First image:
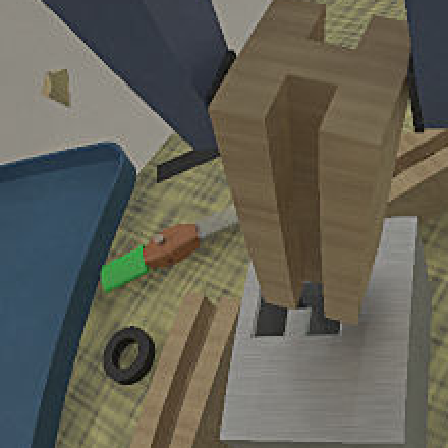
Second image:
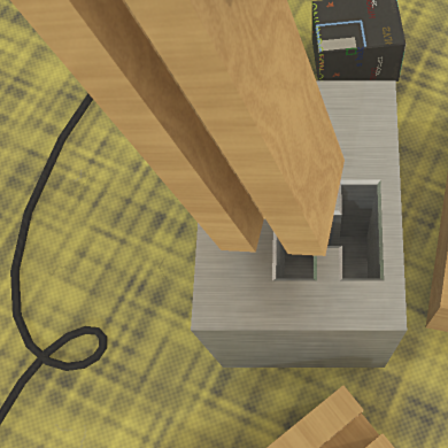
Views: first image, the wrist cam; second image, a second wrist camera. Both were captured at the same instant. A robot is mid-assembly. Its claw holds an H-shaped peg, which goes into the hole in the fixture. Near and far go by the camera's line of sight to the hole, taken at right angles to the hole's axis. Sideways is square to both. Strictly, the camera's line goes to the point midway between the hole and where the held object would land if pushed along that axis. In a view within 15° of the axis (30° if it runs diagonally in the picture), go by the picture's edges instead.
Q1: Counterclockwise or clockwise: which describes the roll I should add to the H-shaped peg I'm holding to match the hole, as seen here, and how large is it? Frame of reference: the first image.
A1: Counterclockwise, 9.9°.
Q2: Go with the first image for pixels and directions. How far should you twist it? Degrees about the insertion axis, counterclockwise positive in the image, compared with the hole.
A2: +9.9
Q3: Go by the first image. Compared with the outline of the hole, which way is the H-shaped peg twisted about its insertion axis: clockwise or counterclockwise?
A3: It's twisted clockwise.
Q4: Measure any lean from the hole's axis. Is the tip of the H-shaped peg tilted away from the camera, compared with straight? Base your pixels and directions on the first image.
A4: Yes
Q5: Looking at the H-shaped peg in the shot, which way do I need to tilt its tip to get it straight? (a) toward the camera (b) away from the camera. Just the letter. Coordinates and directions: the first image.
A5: a
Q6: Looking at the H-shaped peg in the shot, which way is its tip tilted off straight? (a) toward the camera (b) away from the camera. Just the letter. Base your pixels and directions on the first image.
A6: b
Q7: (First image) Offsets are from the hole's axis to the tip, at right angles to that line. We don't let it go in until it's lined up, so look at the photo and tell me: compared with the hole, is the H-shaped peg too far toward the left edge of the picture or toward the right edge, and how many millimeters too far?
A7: Toward the right edge, 10.7 mm
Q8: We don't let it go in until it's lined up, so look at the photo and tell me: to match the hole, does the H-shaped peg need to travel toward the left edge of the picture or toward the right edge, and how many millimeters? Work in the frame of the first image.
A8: Toward the left edge, 10.7 mm
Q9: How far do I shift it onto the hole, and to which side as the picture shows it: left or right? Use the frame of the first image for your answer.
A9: 10.7 mm to the left
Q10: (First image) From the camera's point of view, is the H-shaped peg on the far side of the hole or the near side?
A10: The near side
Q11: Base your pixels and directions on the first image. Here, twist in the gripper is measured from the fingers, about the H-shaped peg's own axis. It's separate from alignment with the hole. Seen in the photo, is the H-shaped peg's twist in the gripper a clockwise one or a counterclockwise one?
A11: It's a clockwise twist.
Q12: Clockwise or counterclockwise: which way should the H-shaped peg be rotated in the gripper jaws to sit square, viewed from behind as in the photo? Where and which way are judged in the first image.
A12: Counterclockwise
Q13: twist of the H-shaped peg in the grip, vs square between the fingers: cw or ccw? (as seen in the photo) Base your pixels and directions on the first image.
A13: cw
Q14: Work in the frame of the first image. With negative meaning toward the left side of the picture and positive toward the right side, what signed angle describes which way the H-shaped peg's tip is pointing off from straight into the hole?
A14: -8.3°
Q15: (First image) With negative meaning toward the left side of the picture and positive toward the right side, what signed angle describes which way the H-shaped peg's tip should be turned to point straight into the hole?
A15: +8.3°
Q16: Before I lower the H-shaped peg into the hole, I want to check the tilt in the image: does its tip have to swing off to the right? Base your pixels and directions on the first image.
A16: Yes
